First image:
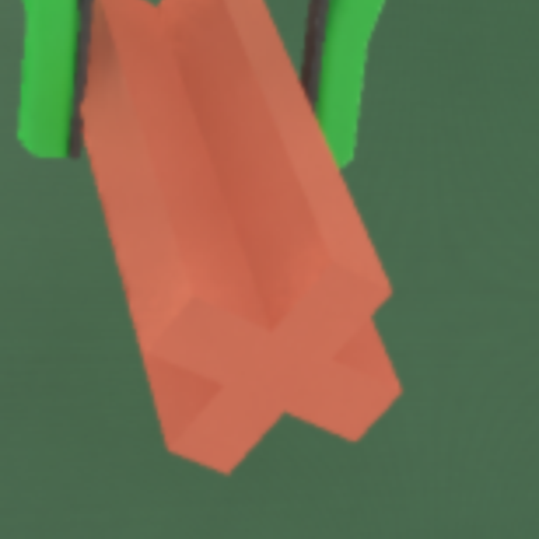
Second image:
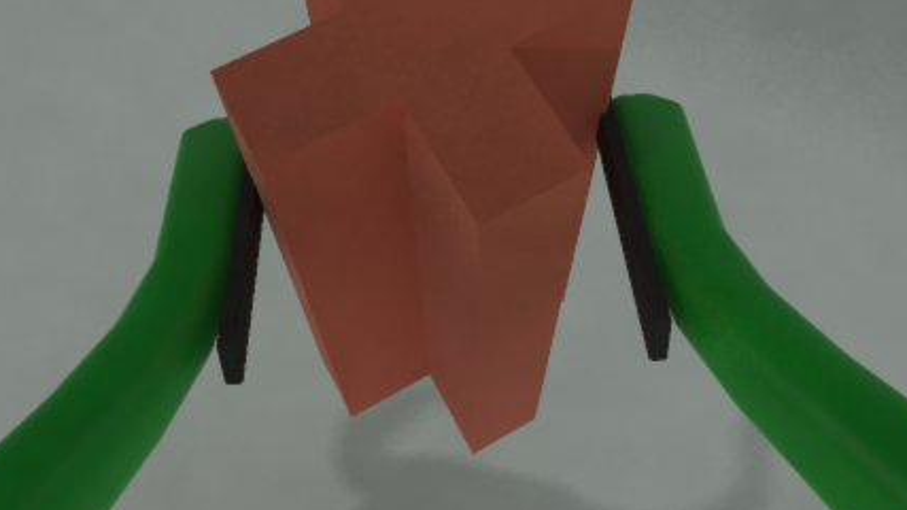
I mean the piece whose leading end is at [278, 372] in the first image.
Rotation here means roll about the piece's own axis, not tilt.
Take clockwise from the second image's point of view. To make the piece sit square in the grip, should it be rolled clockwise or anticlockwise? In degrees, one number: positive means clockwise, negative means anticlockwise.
25.6
